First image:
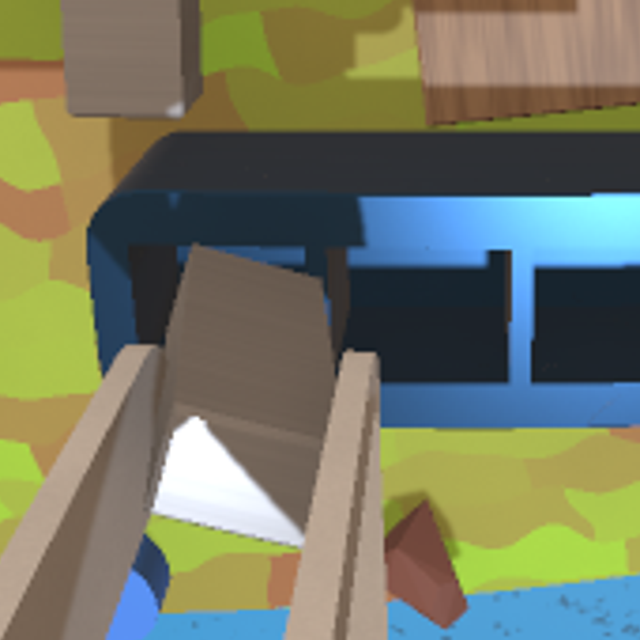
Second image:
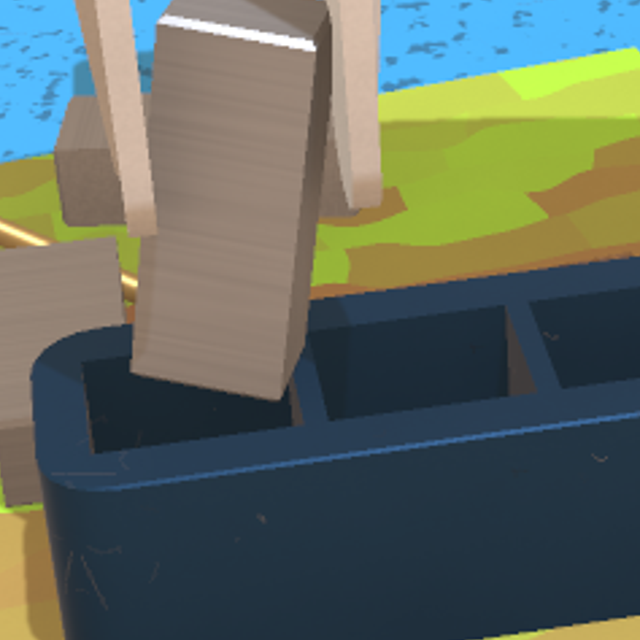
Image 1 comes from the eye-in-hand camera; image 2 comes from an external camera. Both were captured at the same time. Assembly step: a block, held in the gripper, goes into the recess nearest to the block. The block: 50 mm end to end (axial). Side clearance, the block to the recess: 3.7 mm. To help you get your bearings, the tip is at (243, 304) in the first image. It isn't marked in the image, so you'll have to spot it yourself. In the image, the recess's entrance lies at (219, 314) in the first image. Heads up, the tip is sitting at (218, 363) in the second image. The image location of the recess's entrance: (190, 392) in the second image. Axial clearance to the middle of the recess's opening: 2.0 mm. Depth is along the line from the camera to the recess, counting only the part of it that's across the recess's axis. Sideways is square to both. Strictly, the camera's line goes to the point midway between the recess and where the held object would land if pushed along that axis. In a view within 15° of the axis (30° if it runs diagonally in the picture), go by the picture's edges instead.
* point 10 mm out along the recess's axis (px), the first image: (206, 344)
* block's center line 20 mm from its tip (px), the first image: (243, 364)
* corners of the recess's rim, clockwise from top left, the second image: (81, 361), (283, 334), (304, 424), (90, 454)
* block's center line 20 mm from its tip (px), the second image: (231, 226)
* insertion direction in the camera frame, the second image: [0.04, 0.86, 0.51]
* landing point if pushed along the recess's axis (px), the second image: (220, 376)
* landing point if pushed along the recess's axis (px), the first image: (245, 298)
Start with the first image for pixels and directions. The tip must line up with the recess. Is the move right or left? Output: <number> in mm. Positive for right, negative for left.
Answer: -2.5
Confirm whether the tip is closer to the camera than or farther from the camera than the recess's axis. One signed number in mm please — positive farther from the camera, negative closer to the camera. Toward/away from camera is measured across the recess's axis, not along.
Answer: -4.3
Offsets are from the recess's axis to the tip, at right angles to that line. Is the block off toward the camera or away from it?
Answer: toward
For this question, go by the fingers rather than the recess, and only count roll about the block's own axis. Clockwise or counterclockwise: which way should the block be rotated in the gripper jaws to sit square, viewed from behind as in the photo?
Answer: Counterclockwise
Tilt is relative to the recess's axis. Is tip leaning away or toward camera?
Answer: away
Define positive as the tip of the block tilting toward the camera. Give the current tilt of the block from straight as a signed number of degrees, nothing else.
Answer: -5
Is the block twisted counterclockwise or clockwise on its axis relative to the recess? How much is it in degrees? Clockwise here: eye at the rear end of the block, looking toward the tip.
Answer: 19° clockwise
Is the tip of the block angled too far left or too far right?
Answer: Too far left
